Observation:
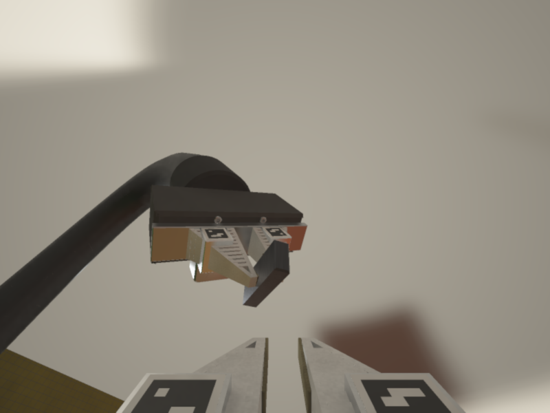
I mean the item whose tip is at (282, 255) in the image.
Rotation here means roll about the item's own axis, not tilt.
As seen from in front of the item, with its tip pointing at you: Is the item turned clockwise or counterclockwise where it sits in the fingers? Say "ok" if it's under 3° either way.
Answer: clockwise
